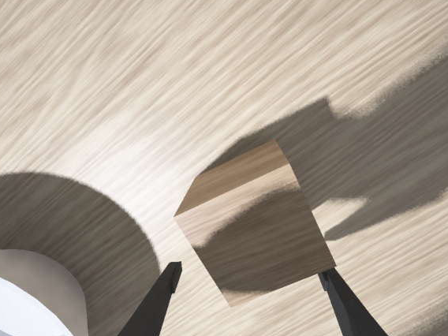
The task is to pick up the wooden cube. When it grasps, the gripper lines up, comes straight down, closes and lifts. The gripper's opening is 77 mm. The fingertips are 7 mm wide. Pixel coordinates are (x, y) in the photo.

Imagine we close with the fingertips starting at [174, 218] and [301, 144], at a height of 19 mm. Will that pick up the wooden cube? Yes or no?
Yes
